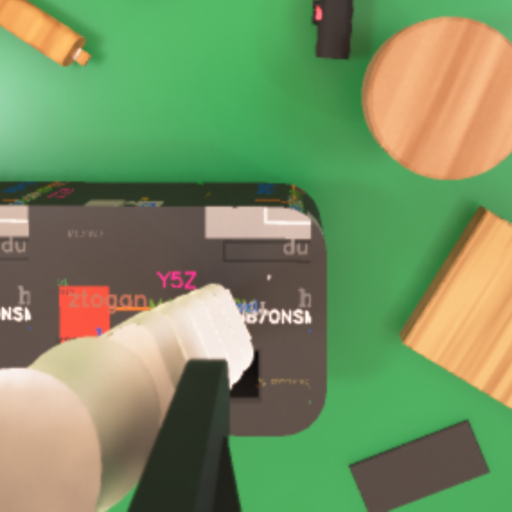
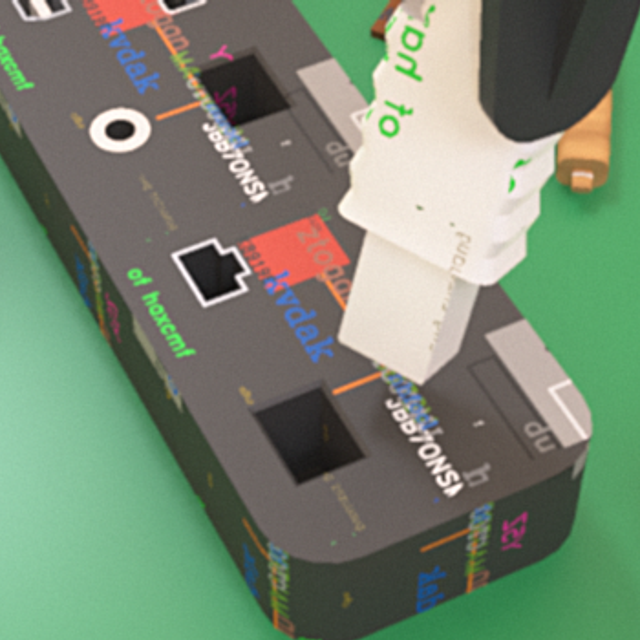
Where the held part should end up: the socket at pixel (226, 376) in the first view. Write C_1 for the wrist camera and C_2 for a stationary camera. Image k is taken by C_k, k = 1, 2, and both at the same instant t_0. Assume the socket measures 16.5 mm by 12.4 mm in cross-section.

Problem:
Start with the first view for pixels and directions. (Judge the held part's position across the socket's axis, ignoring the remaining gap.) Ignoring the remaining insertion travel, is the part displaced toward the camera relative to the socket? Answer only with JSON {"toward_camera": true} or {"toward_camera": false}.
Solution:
{"toward_camera": true}
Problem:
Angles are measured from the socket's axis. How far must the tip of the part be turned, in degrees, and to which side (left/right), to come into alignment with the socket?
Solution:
12 degrees, left
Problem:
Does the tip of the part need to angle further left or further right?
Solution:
Further left
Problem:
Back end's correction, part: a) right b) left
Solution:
a
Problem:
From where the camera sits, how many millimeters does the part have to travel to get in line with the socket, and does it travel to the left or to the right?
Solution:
6.3 mm, to the right
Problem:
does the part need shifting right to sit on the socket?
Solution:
yes
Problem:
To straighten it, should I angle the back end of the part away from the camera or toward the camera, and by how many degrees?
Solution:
Away from the camera, 16 degrees
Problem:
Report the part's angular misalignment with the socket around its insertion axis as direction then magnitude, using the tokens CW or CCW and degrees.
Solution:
CCW 30
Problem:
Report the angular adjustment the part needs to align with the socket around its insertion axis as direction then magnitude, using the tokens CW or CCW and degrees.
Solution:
CW 30
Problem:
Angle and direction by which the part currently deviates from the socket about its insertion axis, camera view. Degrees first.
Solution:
30° counterclockwise
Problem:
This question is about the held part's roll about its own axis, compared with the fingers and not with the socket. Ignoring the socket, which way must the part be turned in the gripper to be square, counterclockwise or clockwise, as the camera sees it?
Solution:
It must be turned clockwise in the gripper.
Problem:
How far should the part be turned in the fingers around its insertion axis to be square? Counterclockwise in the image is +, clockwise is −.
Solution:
-29°
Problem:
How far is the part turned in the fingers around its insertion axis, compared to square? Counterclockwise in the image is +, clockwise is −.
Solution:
29°
